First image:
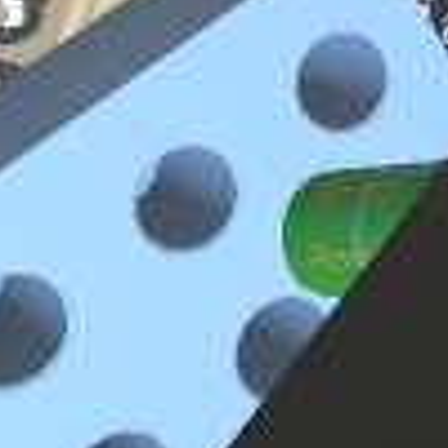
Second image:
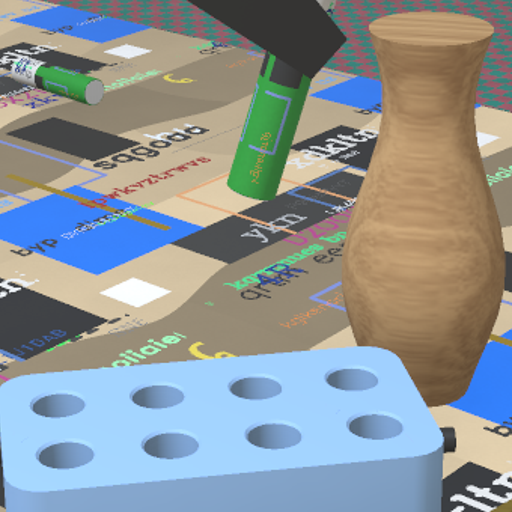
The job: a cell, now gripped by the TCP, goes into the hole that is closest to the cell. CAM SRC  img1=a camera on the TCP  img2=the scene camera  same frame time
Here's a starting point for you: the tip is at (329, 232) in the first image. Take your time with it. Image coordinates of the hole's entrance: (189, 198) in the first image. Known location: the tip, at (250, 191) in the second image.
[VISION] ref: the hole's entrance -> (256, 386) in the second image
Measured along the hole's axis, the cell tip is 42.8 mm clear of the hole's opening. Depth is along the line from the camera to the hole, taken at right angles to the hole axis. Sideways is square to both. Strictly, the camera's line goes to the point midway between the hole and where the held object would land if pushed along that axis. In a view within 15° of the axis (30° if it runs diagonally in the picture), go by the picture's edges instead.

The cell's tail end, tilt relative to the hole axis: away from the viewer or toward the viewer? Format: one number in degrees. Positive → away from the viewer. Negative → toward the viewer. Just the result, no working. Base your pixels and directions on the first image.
+8

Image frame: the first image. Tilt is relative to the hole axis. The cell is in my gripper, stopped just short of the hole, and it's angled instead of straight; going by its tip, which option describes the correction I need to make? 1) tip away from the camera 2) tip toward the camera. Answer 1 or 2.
1

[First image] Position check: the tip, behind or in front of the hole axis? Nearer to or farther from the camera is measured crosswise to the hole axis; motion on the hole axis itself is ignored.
in front

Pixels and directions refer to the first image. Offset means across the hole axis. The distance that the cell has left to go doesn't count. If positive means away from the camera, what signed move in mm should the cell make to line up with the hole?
+4.1 mm

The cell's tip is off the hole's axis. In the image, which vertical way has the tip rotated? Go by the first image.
Down

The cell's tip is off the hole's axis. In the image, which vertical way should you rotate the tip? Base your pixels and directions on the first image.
Up
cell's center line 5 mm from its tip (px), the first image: (366, 230)
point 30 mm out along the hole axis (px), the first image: (298, 249)
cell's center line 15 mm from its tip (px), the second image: (271, 123)
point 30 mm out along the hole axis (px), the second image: (255, 257)
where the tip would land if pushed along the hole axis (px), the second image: (252, 376)
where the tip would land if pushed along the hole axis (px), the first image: (166, 163)
